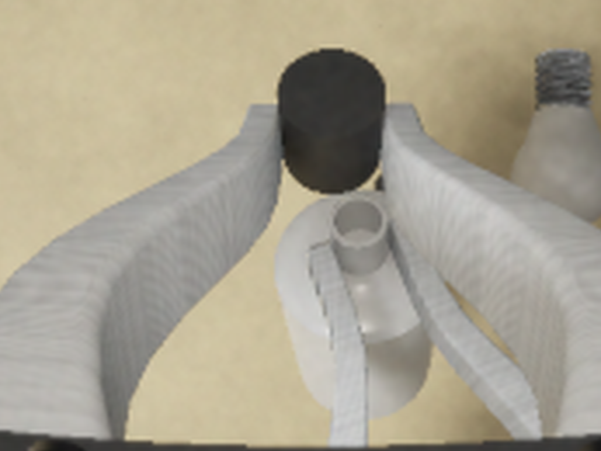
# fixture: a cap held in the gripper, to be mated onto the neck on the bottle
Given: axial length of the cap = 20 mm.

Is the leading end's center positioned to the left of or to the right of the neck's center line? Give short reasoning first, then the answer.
Leading end at (332, 152), neck at (358, 220)
Gap along the axis ≈ 30.4 mm
Pushed straight on, it lands at (339, 230)
Its miss has a component of 19.5 px to the left
Scale that way ≈ 4.5 px/mm
Offset = 19.5 / 4.5 = 4.3 mm
Answer: Left
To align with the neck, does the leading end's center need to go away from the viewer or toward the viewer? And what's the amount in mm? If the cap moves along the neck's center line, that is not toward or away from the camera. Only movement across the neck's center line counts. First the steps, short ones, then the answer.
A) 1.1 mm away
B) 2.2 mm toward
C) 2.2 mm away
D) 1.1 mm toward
Leading end at (332, 152), neck at (358, 220)
Gap along the axis ≈ 30.4 mm
Pushed straight on, it lands at (339, 230)
Its miss has a component of 8.5 px toward the viewer
Scale that way ≈ 3.92 px/mm
Offset = 8.5 / 3.92 = 2.2 mm
Answer: C
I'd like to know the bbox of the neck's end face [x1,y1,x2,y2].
[328, 195, 387, 246]
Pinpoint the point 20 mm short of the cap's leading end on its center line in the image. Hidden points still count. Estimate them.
(331, 91)
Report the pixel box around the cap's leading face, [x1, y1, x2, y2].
[283, 112, 380, 195]
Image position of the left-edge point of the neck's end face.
(328, 222)
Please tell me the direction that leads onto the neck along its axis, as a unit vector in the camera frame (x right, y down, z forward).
[0.06, 0.56, 0.82]
